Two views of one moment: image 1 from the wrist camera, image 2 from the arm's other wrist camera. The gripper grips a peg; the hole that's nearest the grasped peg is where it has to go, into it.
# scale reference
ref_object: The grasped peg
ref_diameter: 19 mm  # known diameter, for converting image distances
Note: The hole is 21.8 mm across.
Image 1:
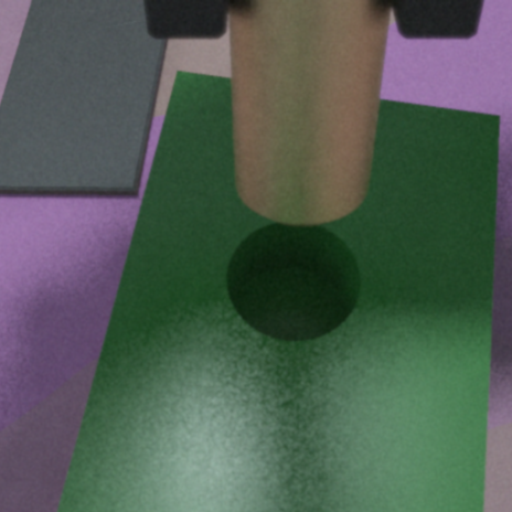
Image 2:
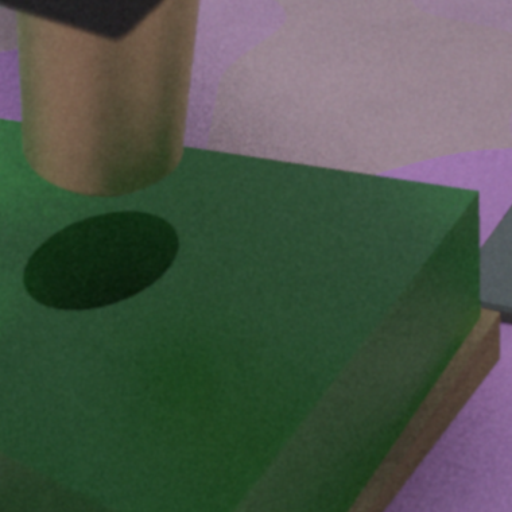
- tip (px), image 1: (301, 192)
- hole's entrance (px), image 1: (293, 278)
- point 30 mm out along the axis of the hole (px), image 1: (305, 170)
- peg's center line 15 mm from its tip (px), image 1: (305, 99)
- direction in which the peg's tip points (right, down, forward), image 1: [0.00, 0.67, 0.74]
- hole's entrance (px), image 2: (99, 257)
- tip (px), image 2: (102, 156)
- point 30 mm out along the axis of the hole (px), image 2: (30, 50)
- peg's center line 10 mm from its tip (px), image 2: (104, 84)
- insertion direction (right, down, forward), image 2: [0.28, 0.75, 0.60]
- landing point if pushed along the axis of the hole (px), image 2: (134, 264)
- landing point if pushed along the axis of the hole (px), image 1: (295, 247)

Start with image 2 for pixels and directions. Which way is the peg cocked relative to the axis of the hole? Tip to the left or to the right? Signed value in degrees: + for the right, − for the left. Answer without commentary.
-15

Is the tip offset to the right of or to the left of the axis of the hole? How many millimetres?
4.2 mm right

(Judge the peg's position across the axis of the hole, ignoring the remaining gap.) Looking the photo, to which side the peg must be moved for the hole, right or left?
Left

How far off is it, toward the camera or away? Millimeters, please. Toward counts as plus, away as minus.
+4.0 mm

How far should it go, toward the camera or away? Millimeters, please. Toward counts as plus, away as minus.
-4.0 mm

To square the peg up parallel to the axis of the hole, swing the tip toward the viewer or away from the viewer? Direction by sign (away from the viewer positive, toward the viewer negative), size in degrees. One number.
-12

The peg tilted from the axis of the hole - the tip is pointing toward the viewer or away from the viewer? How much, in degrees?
12 degrees away

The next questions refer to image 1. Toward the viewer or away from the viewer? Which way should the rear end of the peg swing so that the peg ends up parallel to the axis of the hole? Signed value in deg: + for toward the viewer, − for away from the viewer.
18

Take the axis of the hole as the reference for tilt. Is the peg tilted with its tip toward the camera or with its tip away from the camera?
It's tilted 18° with its tip toward the camera.
